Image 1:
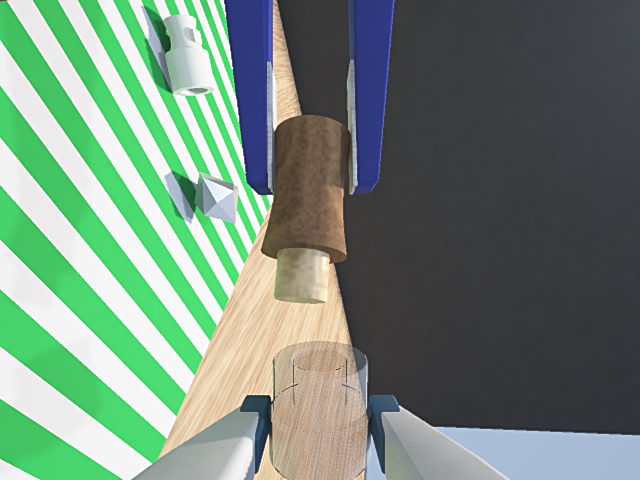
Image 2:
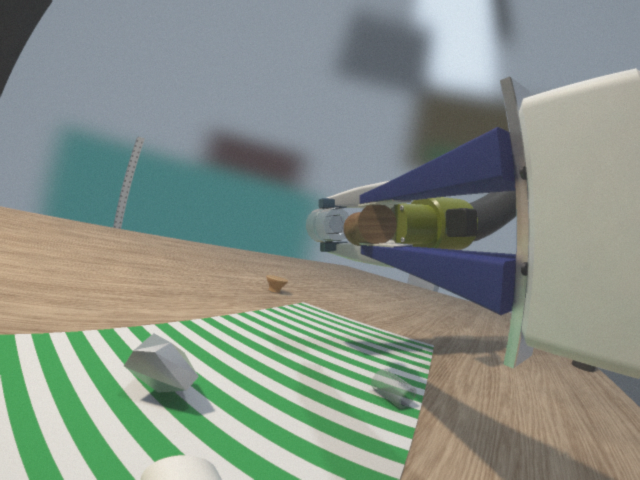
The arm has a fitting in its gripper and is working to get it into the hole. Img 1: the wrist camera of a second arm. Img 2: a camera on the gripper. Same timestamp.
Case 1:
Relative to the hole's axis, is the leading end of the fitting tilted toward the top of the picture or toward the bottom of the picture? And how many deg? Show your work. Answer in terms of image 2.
Leading end at (355, 230)
50 mm back along its center line: (374, 224)
If it were straight, that would be at (397, 229)
The difference has a component of 5.6 px toward the top of the picture
At about 1.43 px/mm, that's 5.6 / 1.43 = 3.9 mm
Its tail end leans asin(3.9 / 50) = 4° that way, so its leading end points toward the bottom of the picture
So: Down, 4°
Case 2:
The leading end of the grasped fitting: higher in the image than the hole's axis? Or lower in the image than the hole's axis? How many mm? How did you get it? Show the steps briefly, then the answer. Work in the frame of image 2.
Leading end at (355, 230), hole at (338, 224)
Gap along the axis ≈ 20.0 mm
Pushed straight in, it lands at (341, 230)
Its miss has a component of 6.9 px toward the bottom of the picture
Scale that way ≈ 1.1 px/mm
Offset = 6.9 / 1.1 = 6.3 mm
So: Lower, 6.3 mm
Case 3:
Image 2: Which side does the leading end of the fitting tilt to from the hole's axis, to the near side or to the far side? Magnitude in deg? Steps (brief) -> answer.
If it were straight, the fitting would be seen about 38° from end-on
It's seen about 16° from end-on
Its tail end leans 38 - 16 = 22° to the near side, so its leading end points to the far side
So: Far side, 22°
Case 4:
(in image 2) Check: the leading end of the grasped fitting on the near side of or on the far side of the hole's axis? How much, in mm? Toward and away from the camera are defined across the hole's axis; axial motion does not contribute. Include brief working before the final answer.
Image 2: leading end at (355, 230), hole at (338, 224)
Image 1: leading end at (300, 300), hole at (319, 358)
Let g be the gap along the axis, d the offset away from image 2's camera, and s the offset downward in image 2
s ≈ 6.3 mm
In image 2 it looks 14.0 mm out along the axis: 0.56 g + 0.83 d - 0.02 s = 14.0
In image 1 it looks 16.8 mm out along the axis: 0.91 g - 0.4 d - 0.01 s = 16.8
Solving: g = 20.1 mm, d = 3.5 mm
So: Far side, 3.5 mm
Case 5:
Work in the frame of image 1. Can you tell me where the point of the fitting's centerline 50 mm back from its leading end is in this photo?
(311, 155)
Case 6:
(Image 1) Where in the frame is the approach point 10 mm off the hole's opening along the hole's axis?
(319, 327)
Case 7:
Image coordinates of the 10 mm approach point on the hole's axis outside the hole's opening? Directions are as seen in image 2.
(344, 223)
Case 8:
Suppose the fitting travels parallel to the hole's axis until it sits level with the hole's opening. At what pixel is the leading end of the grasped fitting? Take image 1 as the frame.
(300, 362)
